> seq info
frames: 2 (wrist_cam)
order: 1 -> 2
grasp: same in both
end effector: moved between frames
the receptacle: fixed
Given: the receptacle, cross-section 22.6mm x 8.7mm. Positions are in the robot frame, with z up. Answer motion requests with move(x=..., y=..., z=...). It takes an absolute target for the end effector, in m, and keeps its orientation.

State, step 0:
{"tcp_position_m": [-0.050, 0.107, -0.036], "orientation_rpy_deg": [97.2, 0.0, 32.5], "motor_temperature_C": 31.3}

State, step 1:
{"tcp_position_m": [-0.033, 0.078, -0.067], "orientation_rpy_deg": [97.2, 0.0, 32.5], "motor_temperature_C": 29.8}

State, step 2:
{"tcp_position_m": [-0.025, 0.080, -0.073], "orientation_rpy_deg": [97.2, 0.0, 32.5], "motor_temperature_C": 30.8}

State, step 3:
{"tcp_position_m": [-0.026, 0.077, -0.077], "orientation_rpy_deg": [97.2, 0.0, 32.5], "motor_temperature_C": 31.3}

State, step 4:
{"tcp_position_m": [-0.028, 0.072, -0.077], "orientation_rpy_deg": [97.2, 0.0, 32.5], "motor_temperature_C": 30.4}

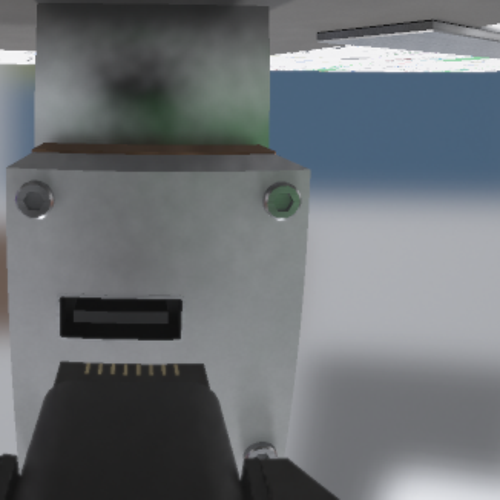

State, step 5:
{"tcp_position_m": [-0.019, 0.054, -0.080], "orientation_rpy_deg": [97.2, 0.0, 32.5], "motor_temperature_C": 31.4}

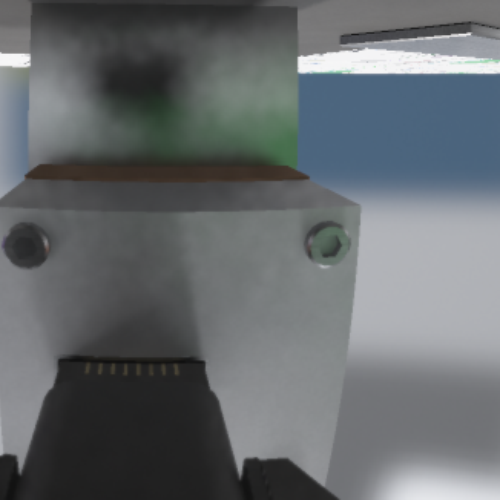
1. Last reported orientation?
[97.2, 0.0, 32.5]

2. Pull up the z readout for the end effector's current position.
-0.080 m
